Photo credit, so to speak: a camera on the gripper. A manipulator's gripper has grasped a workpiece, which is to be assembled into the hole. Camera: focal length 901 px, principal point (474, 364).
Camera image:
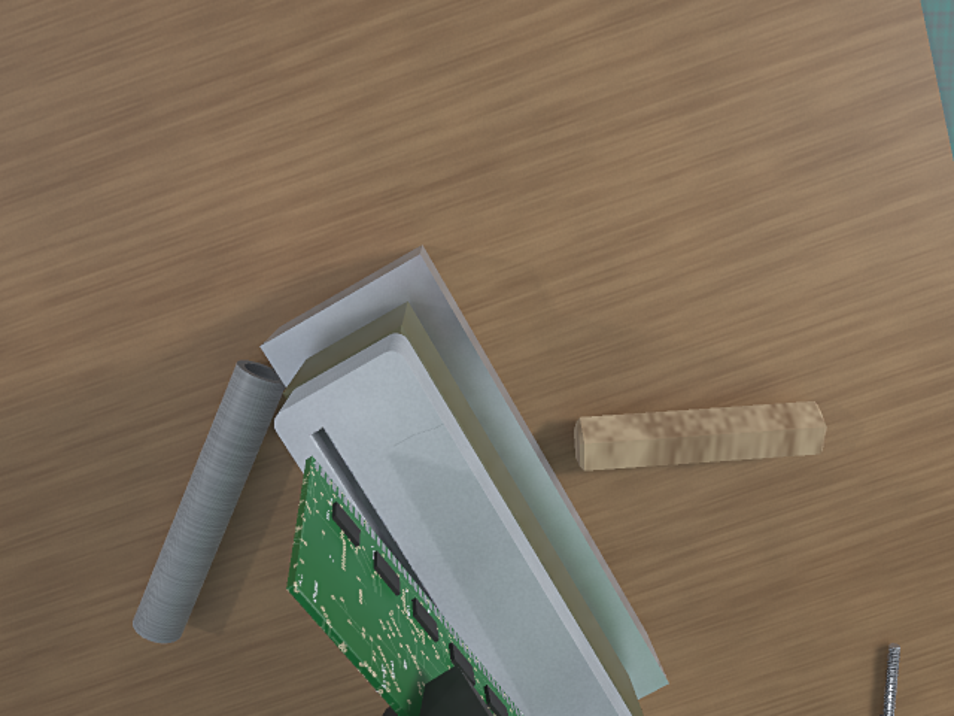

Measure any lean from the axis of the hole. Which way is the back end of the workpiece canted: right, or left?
It's canted right.
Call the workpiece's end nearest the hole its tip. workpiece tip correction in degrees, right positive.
5
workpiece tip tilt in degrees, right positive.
-5
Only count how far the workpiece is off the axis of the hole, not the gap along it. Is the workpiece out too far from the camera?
No
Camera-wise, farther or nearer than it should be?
Nearer
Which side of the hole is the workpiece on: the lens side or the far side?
the lens side
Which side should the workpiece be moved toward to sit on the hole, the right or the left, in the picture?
left
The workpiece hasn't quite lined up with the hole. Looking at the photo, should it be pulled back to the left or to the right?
It should be pulled back to the left.
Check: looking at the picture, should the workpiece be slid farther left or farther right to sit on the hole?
Farther left
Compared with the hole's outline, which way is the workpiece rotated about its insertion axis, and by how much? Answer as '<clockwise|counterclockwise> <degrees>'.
counterclockwise 4
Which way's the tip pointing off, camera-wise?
Toward the camera.
